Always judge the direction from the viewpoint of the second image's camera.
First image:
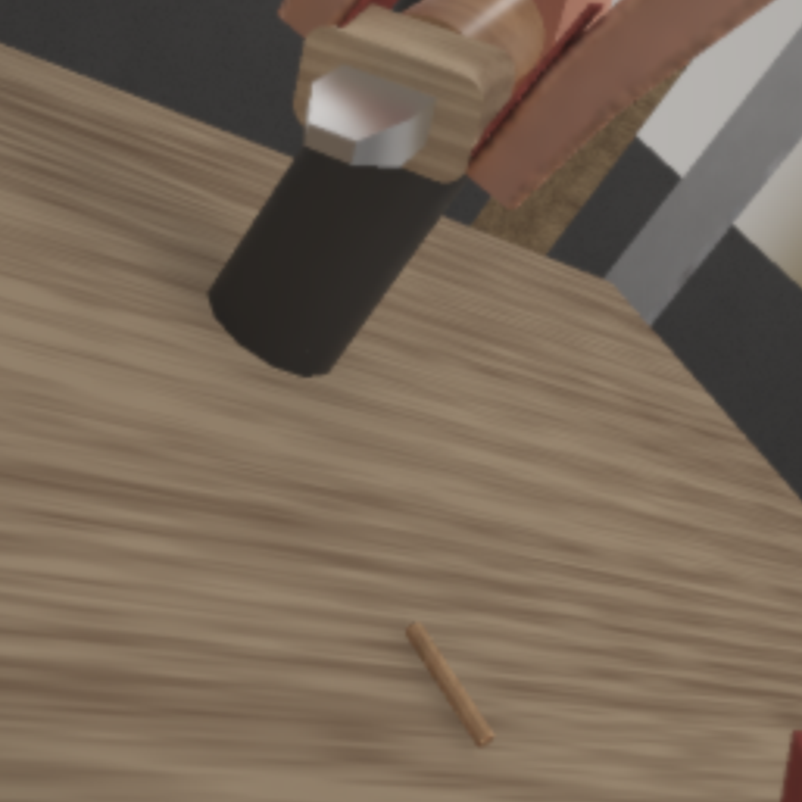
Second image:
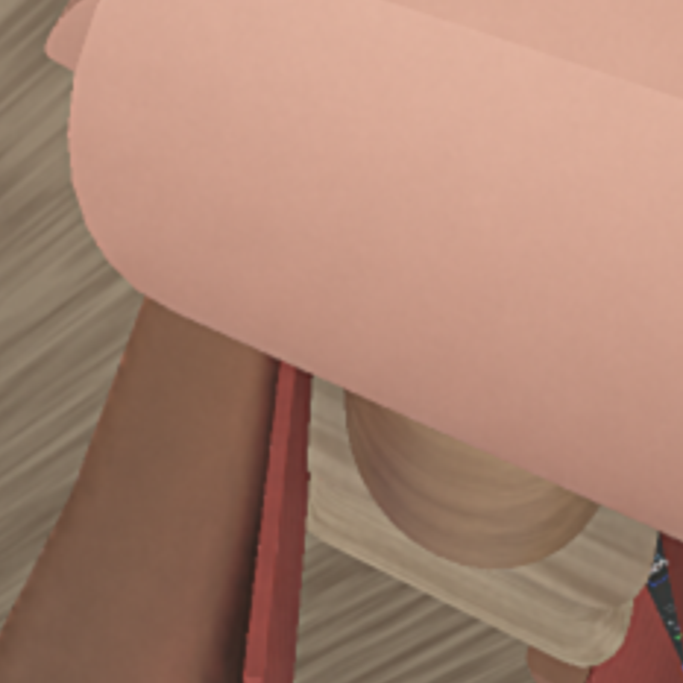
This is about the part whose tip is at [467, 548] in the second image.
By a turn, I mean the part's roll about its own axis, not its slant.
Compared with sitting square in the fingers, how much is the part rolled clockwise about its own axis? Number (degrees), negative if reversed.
21
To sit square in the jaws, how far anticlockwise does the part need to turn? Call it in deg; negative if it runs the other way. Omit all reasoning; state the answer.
21
